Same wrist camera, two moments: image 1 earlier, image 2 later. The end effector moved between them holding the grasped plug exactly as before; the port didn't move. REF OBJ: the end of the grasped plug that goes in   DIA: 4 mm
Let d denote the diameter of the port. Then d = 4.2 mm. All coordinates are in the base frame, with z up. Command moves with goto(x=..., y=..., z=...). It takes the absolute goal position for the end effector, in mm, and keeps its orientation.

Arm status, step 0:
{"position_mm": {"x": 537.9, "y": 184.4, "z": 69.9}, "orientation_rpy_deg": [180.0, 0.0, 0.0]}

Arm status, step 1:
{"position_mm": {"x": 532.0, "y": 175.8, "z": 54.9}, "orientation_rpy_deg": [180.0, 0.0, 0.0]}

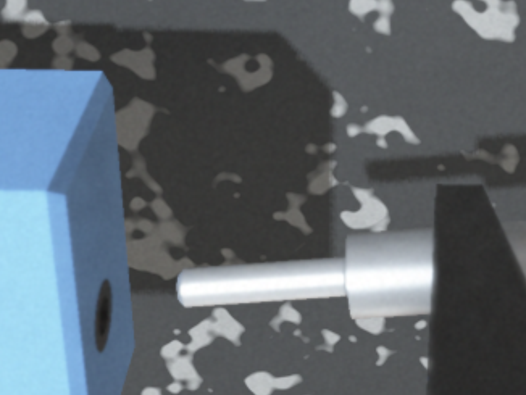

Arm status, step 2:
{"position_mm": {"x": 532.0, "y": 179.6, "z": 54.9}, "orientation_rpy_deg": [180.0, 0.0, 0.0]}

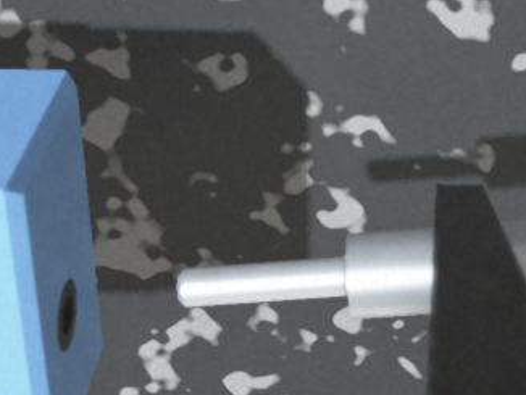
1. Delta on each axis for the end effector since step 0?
{"x": -5.9, "y": -4.8, "z": -15.0}
